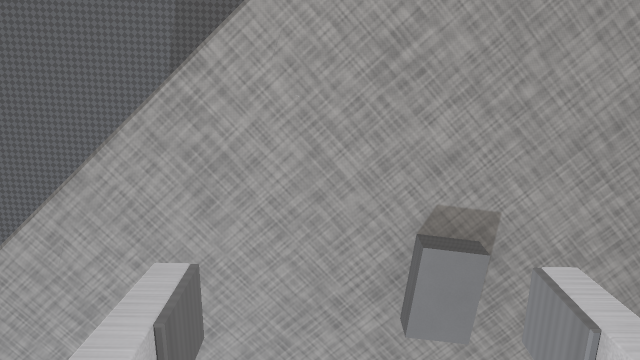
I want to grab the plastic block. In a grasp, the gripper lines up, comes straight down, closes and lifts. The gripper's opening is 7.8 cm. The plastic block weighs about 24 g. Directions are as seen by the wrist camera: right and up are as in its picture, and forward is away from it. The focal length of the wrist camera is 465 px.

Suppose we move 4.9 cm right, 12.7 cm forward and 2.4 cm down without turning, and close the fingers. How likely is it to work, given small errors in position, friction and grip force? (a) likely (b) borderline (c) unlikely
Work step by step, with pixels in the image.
Open fingertips: (359, 284) and (511, 286)
Their height above the table: 0.4 cm
Way in: clear.
The fingers overlap it by 1.3 cm from their tips.
Width at the pads: 3.3 cm
Once gripped, the pads press on it head-on.
Weight: about 24 g
Center of mass: (442, 288), 0.1 cm horizontally from the middle of where it's gripped
The pads can hold that.
Answer: a
